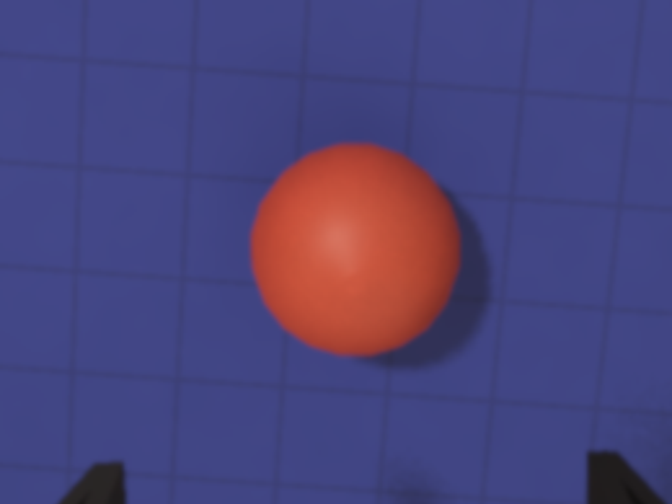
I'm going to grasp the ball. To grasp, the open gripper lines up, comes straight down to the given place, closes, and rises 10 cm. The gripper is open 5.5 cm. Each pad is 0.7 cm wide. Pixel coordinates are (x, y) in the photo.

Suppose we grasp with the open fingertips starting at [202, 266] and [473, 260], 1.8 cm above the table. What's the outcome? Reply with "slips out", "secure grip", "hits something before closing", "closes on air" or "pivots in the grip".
secure grip
